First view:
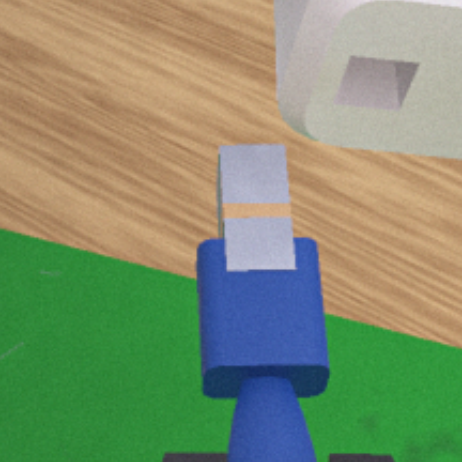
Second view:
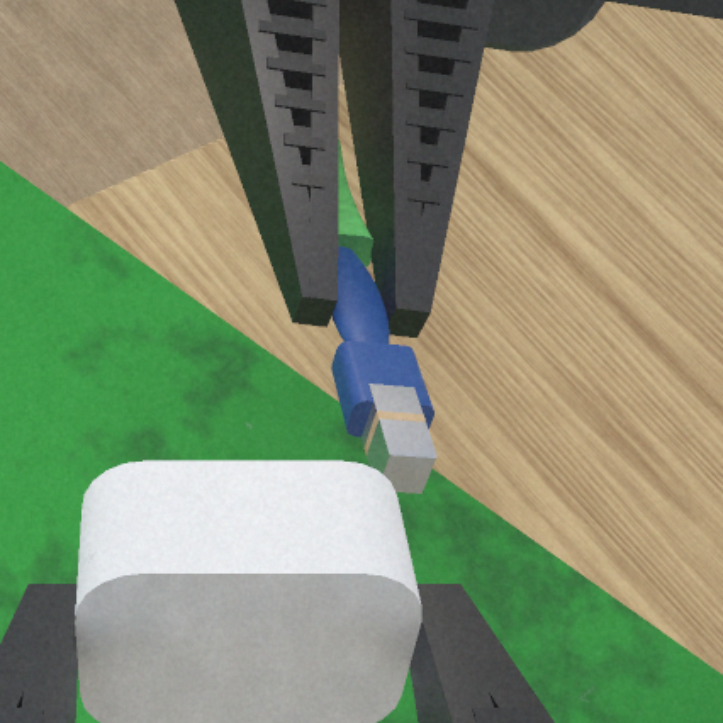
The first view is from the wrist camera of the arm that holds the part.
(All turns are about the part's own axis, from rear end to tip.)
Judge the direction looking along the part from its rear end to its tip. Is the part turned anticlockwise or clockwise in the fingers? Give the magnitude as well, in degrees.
Clockwise, 1 degree

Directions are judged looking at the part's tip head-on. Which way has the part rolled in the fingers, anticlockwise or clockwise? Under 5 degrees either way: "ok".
ok
